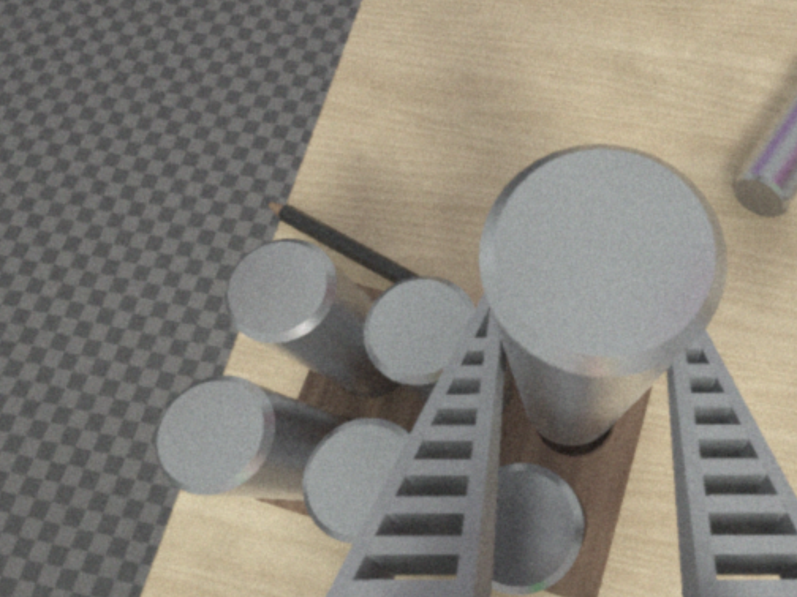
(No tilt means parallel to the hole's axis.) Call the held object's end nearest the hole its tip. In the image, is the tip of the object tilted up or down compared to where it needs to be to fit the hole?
up
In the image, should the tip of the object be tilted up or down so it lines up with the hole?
down
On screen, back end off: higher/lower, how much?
Lower, 3°
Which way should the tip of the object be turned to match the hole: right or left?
Right
